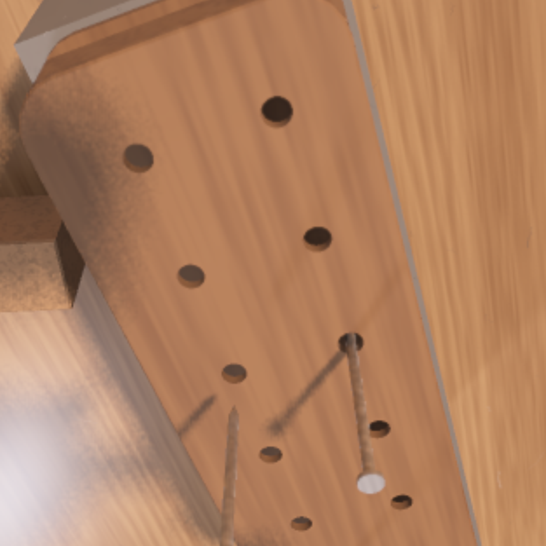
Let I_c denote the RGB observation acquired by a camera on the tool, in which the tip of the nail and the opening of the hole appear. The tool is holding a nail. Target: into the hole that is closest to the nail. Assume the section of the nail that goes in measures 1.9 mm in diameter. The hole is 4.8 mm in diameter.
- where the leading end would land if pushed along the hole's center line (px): x=235, y=369
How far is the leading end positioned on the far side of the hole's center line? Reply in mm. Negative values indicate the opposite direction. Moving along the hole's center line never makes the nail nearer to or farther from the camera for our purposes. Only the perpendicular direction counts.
-1
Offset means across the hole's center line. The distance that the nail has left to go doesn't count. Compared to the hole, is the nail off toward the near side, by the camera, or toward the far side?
Toward the near side, 1 mm.
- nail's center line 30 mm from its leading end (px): x=226, y=532
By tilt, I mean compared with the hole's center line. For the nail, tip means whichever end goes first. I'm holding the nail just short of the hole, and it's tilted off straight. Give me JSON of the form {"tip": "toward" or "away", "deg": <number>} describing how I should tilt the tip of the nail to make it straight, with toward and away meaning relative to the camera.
{"tip": "toward", "deg": 2}
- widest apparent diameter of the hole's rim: 26 px
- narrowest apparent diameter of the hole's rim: 20 px
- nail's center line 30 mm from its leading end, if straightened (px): x=230, y=537
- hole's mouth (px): x=234, y=373
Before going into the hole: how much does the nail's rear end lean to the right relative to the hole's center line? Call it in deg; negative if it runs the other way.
-1
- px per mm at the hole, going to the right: 5.4
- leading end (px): x=234, y=406
